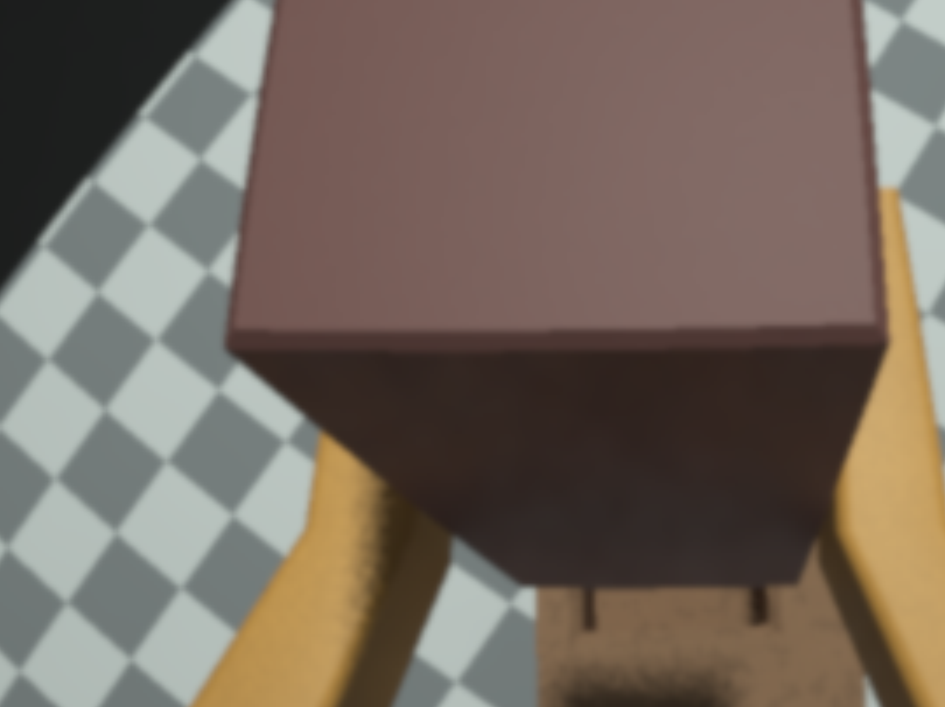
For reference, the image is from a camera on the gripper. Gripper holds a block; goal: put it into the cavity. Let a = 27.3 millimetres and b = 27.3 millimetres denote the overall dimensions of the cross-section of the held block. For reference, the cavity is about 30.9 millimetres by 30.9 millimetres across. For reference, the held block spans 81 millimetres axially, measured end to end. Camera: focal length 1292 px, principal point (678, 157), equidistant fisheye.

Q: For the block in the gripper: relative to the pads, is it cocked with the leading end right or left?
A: right
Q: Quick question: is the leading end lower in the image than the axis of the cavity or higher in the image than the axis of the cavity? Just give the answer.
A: lower
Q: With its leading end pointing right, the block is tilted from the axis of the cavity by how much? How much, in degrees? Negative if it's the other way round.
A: +1.8
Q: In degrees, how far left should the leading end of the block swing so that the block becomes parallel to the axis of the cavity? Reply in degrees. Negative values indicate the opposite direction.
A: +1.8
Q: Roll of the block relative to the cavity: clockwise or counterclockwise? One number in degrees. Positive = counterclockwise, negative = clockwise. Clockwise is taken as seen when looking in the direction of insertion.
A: -1.8
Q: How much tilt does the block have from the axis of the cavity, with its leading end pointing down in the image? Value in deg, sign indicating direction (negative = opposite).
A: +2.8
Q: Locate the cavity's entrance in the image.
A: (672, 537)
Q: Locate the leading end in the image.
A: (659, 457)
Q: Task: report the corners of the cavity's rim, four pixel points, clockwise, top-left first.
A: (578, 450), (760, 443), (769, 624), (582, 631)
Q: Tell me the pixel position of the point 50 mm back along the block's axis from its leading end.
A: (616, 290)
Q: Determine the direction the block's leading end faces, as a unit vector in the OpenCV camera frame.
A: [0.04, 0.44, 0.90]
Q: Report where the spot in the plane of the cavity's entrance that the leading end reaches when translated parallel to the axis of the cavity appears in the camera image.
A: (672, 544)
